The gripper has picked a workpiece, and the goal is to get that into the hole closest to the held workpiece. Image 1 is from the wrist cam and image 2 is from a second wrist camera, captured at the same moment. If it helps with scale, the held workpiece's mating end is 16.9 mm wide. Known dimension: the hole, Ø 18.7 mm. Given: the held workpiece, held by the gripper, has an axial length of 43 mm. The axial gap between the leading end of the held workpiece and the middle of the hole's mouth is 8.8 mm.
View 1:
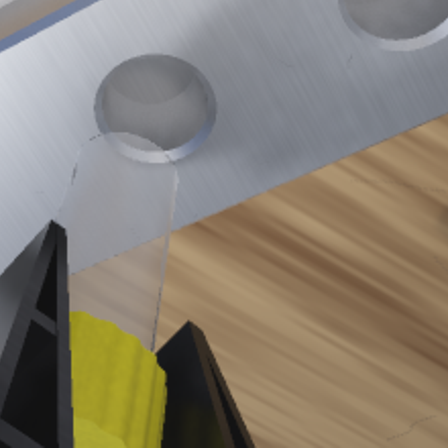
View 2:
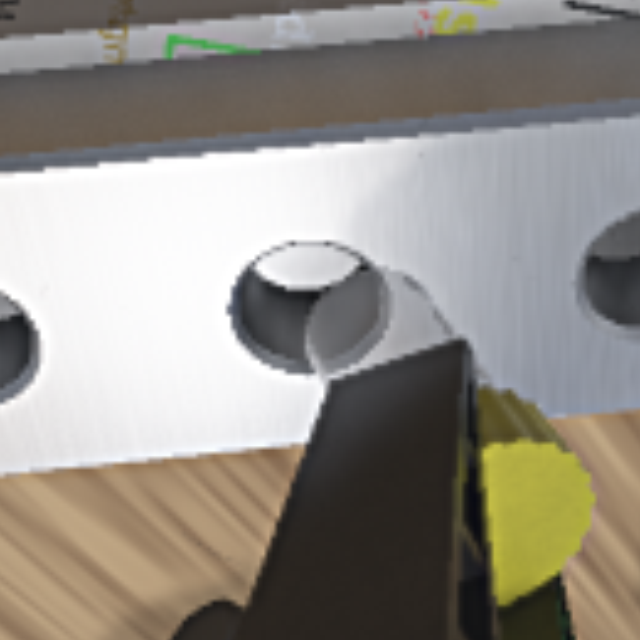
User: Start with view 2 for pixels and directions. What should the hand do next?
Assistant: Swing the workpiece's back end 14° to the left and 5° away from the viewer, pivoting on its tip. Shift the workpiece 7.1 mm to the left and 2.9 mm away from the viewer. Then slide it straight in.
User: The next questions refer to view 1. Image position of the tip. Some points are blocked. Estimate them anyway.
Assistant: [126, 167]
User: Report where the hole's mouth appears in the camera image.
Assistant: [154, 109]
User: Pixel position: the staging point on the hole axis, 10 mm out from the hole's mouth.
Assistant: [158, 141]
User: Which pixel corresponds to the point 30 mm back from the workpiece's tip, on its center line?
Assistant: [85, 343]
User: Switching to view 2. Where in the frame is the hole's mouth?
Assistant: [310, 310]
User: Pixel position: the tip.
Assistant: [367, 326]
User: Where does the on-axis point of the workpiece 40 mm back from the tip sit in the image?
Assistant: [487, 510]
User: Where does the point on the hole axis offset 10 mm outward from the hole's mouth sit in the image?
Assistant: [312, 355]
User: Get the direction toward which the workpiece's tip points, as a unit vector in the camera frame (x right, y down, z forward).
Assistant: [-0.35, -0.53, 0.77]
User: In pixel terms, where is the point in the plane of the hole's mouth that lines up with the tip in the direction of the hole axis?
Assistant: [363, 287]
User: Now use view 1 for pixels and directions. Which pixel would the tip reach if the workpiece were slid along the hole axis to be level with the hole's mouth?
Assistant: [126, 138]
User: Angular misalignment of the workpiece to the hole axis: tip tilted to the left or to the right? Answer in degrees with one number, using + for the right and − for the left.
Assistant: 11
